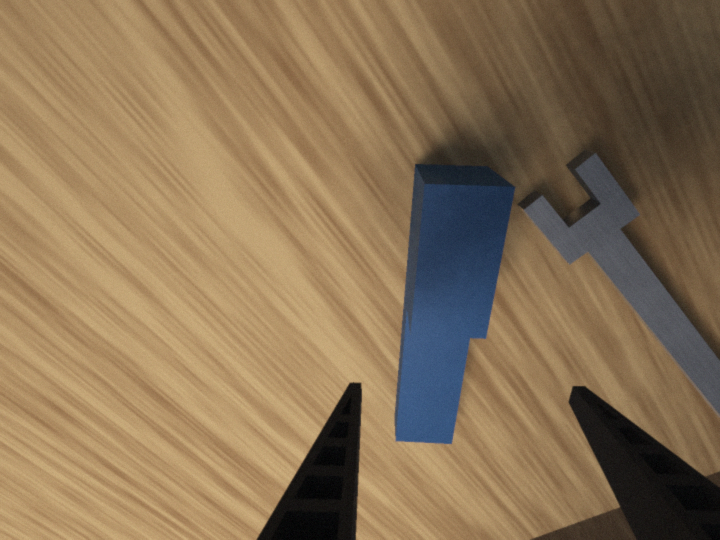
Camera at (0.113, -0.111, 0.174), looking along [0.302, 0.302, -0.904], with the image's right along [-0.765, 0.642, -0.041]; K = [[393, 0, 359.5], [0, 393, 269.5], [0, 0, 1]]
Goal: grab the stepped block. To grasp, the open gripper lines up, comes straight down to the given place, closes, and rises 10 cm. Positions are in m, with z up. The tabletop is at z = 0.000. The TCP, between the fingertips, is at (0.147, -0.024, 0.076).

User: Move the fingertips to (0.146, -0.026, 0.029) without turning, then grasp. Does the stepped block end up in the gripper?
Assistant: Yes.
